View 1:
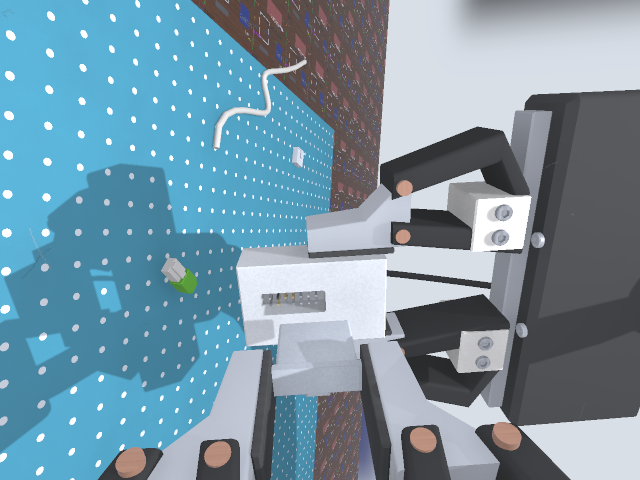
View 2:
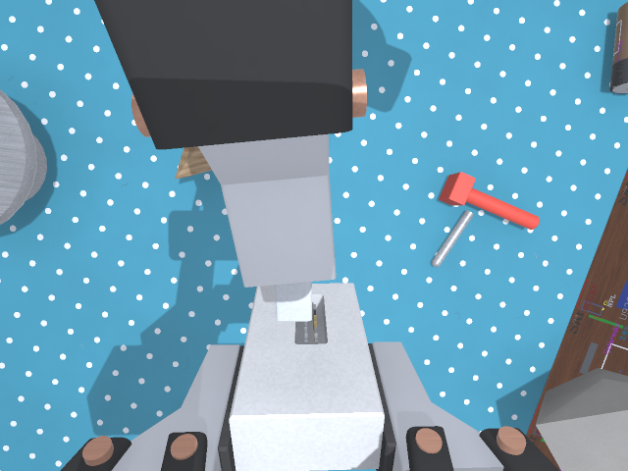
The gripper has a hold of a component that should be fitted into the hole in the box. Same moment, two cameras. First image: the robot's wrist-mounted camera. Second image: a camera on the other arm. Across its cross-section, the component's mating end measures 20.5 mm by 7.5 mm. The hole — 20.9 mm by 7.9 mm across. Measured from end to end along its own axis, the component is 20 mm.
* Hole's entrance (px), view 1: (293, 303)
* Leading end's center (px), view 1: (314, 332)
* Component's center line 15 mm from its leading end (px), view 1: (316, 366)
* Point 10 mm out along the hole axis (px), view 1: (292, 320)
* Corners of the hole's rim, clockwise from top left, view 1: (259, 294), (325, 290), (326, 311), (261, 315)
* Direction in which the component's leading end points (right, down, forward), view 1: [-0.05, -0.36, 0.93]
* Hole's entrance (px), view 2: (310, 316)
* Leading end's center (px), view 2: (295, 294)
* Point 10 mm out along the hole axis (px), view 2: (310, 284)
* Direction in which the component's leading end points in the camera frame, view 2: [0.00, 0.91, 0.42]
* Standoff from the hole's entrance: 11 mm
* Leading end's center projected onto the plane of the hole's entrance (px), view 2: (296, 333)
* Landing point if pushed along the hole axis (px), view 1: (313, 311)
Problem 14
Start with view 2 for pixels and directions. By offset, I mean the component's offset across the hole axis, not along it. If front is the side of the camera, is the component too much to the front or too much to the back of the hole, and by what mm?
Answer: Too much to the front, 6 mm.
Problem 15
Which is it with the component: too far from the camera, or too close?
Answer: Too close to the camera, 6 mm.
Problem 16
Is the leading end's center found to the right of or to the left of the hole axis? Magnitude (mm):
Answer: 4 mm left
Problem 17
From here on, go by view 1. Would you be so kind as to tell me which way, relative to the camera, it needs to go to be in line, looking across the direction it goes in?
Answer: Toward the camera
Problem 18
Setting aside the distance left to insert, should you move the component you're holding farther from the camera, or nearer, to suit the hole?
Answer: Nearer
